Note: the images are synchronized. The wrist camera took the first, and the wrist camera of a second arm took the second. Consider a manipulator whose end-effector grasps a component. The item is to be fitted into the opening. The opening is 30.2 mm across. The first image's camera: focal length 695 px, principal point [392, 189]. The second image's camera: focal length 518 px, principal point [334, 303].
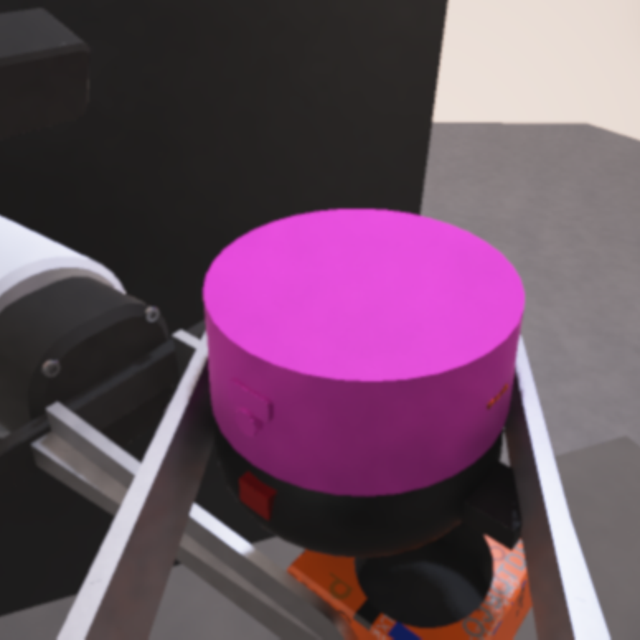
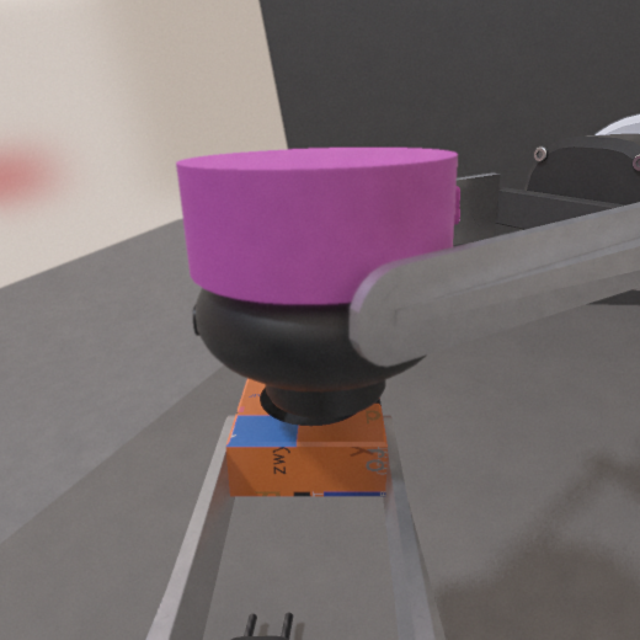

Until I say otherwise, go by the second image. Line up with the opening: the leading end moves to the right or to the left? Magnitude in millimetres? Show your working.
Leading end at [325, 387], opening at [313, 395]
Gap along the axis ≈ 11.5 mm
Pushed straight in, it lands at [326, 426]
Its miss has a component of 12.5 px to the right
Scale that way ≈ 3.7 px/mm
Offset = 12.5 / 3.7 = 3.4 mm
So: 3.4 mm left

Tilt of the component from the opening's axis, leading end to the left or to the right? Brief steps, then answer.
Leading end at [325, 387]
50 mm back along its center line: [318, 182]
If it were straight, that would be at [324, 182]
The difference has a component of 6.1 px to the left
At about 4.66 px/mm, that's 6.1 / 4.66 = 1.3 mm
Its tail end leans asin(1.3 / 50) = 1° that way, so its leading end points to the right
So: Right

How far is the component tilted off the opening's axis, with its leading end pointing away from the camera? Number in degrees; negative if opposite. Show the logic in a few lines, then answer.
If it were straight, the component would be seen about 60° from end-on
It's seen about 61° from end-on
Its tail end leans 61 - 60 = 1° further from the camera, so its leading end points nearer to the camera
So: -1

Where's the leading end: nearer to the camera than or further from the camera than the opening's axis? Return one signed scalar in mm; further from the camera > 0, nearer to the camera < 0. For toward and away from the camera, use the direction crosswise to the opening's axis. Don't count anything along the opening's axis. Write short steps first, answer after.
The second image: leading end at [325, 387], opening at [313, 395]
The first image: leading end at [357, 497], opening at [424, 559]
Let g be the gap along the axis, d the offset away from the second image's camera, and s the offset to the right in the second image
s ≈ 3.4 mm
In the second image it looks 1.9 mm out along the axis: 0.86 g + 0.51 d - 0.01 s = 1.9
In the first image it looks -15.1 mm across the axis (right is positive): 0.87 d - 0.49 s = -15.1
Solving: g = 11.4 mm, d = -15.4 mm
So: -15.4
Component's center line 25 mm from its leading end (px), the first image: [360, 407]
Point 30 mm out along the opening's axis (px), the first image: [429, 455]
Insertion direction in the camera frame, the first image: [-0.02, 0.91, 0.42]
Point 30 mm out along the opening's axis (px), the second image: [311, 296]
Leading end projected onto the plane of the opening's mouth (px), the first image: [357, 534]

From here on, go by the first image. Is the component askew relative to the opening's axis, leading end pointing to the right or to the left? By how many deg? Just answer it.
2 degrees left

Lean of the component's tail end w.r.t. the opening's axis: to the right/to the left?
Right
